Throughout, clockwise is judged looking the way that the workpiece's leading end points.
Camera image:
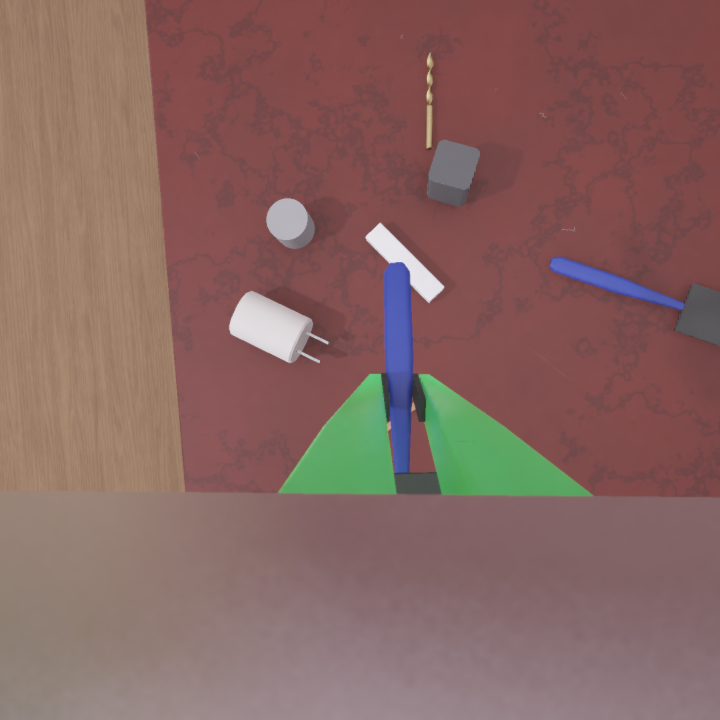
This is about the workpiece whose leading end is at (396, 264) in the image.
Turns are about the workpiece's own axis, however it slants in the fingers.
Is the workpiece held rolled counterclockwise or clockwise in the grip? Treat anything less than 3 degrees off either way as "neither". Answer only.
counterclockwise
